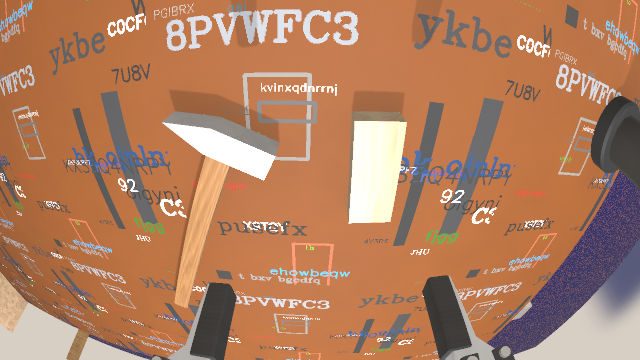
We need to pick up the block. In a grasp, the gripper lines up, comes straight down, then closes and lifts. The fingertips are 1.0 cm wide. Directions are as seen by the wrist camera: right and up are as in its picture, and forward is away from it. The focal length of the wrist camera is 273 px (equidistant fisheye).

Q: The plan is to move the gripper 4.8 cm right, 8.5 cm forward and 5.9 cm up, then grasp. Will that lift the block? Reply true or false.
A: true

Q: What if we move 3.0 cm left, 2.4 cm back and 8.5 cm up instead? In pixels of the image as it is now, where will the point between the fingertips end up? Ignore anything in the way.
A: (246, 75)

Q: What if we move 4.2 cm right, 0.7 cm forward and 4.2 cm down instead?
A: (406, 353)
